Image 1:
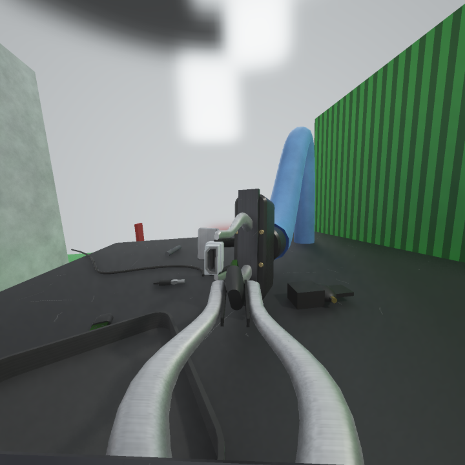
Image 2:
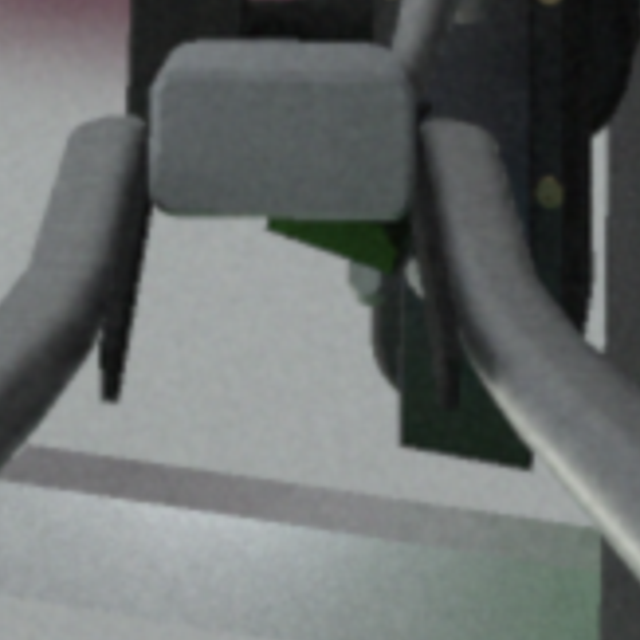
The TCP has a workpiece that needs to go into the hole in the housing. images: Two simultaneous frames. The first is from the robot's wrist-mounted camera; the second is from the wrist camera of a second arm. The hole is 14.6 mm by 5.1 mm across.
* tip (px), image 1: [235, 269]
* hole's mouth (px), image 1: [211, 260]
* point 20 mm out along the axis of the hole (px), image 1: [205, 267]
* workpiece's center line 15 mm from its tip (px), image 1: [235, 284]
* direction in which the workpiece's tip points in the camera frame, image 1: [0.02, -0.34, 0.94]
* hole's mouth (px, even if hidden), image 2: [282, 85]
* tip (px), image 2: [331, 232]
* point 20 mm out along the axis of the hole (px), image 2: [283, 51]
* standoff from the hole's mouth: 0.2 cm
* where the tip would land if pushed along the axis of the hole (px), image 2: [332, 240]
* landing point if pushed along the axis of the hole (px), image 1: [235, 269]

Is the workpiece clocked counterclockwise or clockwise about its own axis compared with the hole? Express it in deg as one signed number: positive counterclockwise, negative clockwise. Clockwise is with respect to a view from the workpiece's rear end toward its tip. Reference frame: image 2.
12

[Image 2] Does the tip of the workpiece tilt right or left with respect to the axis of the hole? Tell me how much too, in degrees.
Unclear from this view: probably between 29° left and 1° left. A closer look or another angle would help.

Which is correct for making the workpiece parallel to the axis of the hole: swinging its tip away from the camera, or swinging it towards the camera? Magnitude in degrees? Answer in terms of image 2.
Unclear from this view: somewhere between 12° towards and 16° away. I'd look again from closer, or from another side.

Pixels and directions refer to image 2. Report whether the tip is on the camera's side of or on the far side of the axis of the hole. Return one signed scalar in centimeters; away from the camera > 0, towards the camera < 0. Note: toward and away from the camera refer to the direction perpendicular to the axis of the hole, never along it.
1.6

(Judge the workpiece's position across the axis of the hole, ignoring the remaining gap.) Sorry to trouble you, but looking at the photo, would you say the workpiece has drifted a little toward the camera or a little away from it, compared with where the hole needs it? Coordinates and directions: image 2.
away

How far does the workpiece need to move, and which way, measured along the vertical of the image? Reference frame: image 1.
5 mm toward the top

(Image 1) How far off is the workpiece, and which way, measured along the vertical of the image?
5 mm toward the bottom

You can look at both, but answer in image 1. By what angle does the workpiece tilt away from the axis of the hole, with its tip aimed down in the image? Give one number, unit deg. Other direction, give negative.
-19

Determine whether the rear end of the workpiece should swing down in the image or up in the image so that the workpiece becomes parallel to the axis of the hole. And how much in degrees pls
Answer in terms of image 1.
19° up
